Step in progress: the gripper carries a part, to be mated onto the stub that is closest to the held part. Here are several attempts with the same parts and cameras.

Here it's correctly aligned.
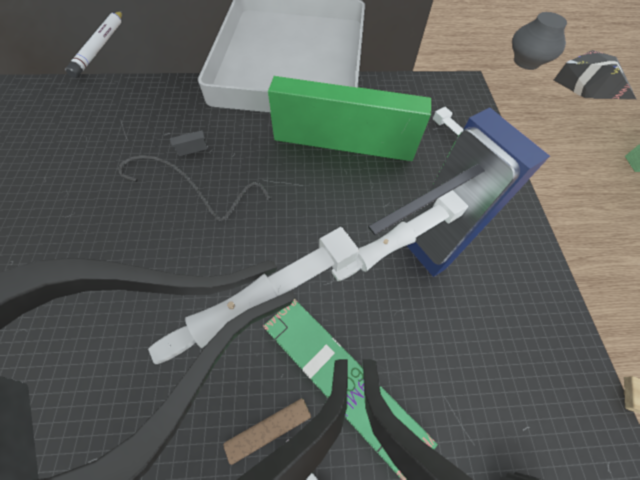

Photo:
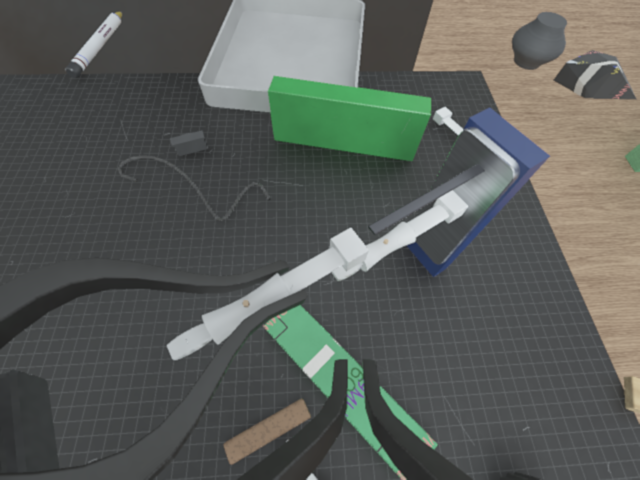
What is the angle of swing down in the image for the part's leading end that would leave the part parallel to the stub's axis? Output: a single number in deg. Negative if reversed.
0
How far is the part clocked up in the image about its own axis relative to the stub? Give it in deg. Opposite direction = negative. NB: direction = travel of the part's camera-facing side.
0
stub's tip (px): (371, 230)
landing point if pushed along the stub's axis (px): (371, 236)
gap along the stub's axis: 7 mm

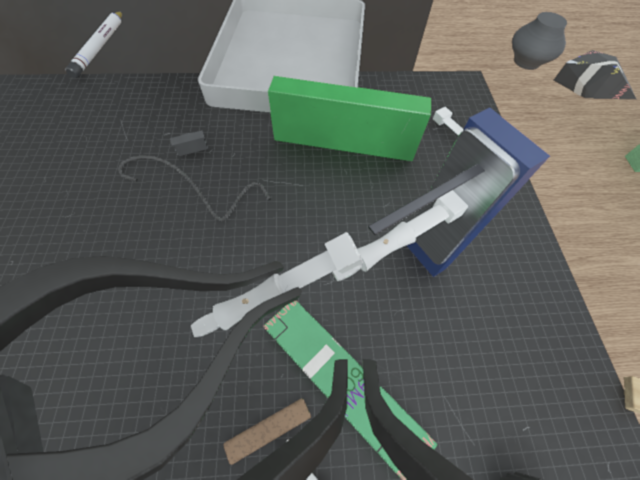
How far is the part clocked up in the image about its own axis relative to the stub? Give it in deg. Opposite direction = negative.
-5
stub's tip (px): (371, 230)
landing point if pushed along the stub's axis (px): (374, 236)
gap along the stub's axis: 10 mm
